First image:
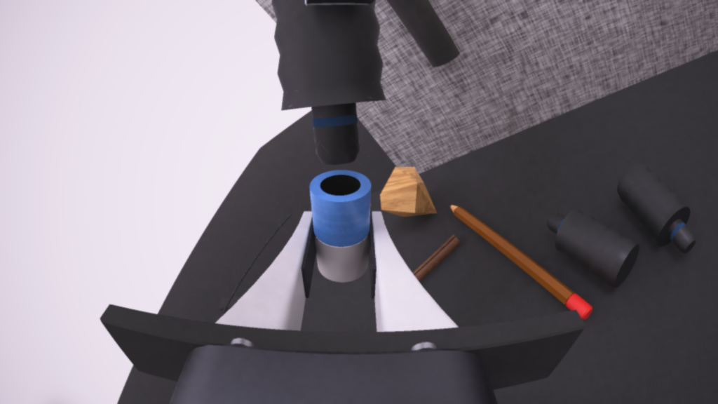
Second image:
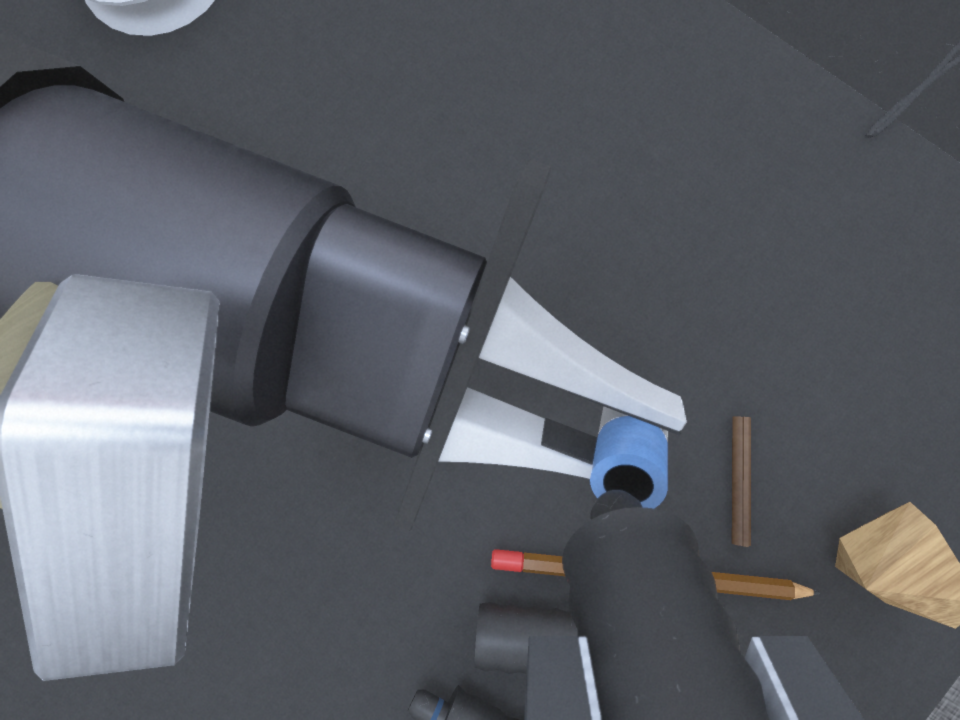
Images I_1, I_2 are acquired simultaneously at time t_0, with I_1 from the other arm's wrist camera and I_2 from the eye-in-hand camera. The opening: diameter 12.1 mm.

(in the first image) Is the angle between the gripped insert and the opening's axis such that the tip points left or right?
right

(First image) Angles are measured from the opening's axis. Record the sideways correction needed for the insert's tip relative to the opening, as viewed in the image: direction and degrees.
Left, 4°

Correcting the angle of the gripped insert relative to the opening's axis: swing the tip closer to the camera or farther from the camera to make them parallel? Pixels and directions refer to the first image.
farther

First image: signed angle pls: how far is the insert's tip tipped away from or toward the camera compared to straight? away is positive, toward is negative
-16°
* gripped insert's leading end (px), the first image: (339, 161)
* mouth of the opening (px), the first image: (340, 184)
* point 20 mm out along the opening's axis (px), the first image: (338, 120)
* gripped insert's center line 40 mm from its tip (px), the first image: (325, 15)
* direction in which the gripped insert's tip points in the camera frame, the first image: [0.08, 0.94, 0.32]
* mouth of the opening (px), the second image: (628, 484)
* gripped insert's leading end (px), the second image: (614, 504)
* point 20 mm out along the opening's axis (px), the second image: (622, 545)
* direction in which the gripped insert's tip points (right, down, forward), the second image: [0.00, -0.48, 0.88]
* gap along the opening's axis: 9 mm
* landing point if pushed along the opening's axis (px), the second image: (617, 479)
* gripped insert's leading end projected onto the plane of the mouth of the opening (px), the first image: (339, 189)

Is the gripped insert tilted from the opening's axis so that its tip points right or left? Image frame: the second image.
left

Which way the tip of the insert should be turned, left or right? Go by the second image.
It should be turned to the right.
